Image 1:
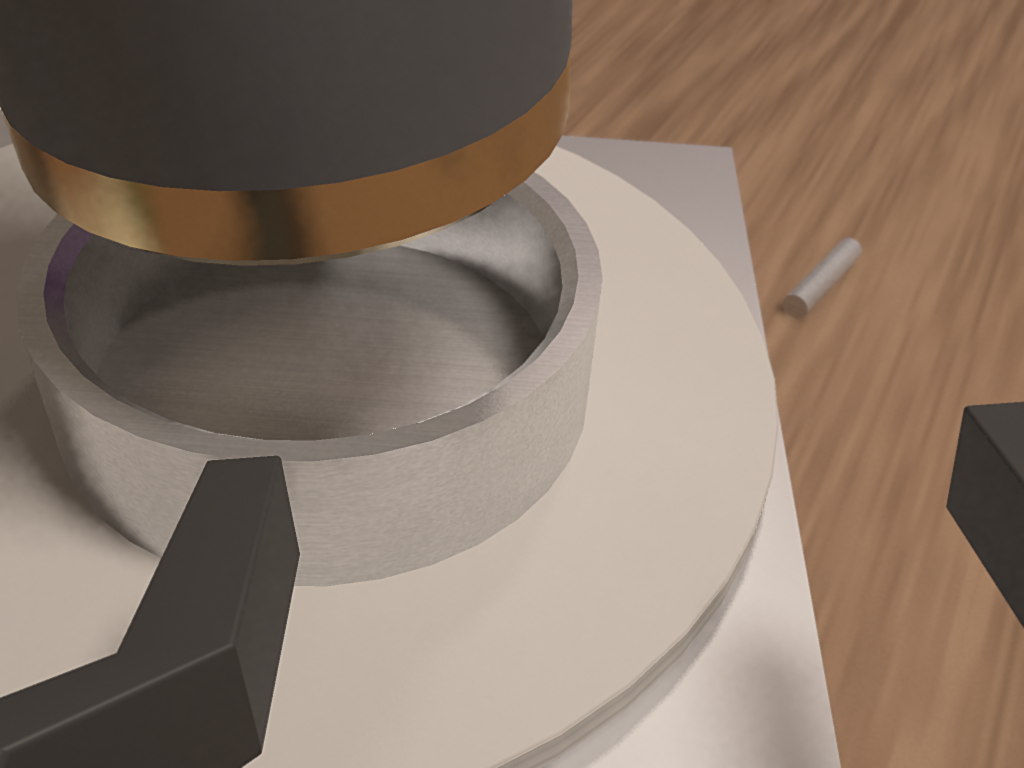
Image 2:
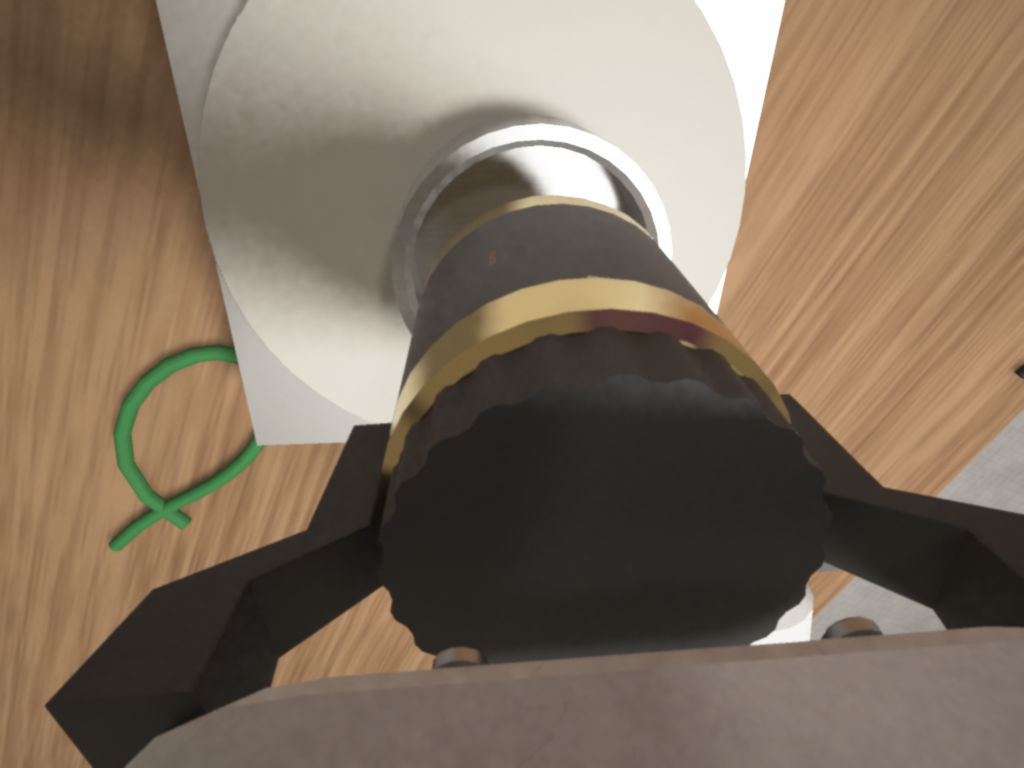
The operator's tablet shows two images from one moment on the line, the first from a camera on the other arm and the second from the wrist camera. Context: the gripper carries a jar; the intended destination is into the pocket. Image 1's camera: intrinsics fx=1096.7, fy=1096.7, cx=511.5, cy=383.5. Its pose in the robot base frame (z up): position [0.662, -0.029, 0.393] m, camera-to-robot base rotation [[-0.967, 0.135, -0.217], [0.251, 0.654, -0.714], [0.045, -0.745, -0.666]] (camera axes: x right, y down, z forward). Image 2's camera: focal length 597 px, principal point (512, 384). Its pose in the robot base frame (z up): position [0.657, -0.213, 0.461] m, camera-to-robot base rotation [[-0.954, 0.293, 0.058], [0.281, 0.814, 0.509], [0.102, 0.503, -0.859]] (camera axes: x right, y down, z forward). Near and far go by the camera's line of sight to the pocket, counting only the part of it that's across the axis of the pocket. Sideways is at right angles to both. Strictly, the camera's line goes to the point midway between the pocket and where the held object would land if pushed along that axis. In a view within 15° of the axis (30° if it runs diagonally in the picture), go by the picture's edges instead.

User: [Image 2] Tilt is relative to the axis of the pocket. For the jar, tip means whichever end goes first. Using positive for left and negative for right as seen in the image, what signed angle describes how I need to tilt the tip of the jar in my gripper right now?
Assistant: 3°
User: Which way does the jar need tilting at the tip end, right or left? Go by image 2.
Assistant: Left
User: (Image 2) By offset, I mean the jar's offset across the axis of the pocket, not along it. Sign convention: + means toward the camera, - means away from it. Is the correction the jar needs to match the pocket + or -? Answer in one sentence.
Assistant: The correction is +.
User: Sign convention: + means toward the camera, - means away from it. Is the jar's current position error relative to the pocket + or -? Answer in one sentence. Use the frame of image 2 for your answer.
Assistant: The error is -.
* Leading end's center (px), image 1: (303, 119)
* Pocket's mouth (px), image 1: (319, 257)
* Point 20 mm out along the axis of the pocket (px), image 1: (307, 123)
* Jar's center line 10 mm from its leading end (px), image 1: (290, 39)
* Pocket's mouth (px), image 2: (534, 276)
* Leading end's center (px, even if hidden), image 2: (548, 324)
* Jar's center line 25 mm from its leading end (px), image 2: (559, 374)
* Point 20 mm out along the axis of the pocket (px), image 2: (545, 304)
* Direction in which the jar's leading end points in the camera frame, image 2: [-0.04, -0.51, 0.86]
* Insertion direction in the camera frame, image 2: [-0.10, -0.50, 0.86]
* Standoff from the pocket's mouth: 22.8 mm
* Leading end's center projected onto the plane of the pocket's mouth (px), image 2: (535, 290)
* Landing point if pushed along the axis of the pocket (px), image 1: (317, 275)
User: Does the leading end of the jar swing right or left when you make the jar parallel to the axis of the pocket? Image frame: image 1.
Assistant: Left
